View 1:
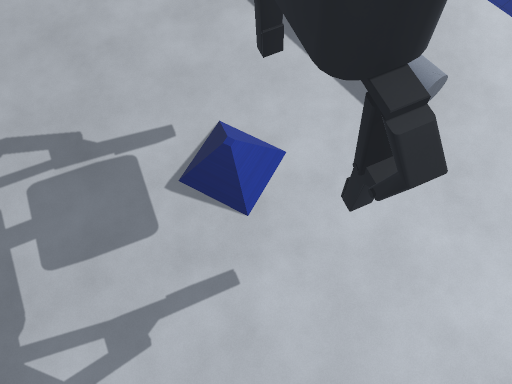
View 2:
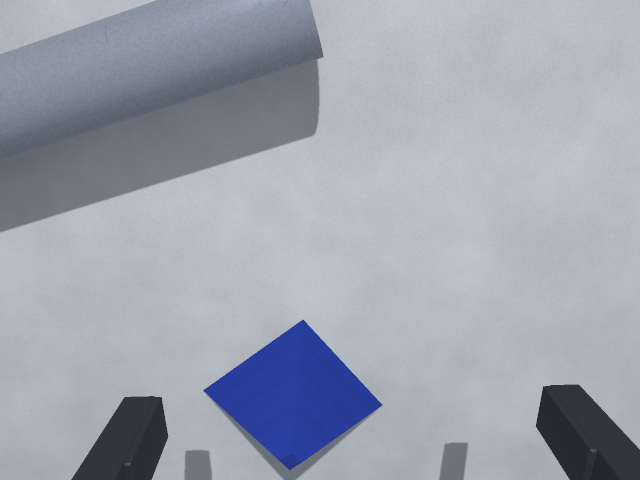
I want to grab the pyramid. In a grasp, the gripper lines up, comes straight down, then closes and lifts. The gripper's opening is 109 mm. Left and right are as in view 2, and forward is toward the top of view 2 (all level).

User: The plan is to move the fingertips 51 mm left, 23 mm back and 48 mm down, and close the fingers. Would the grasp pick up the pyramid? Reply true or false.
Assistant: false
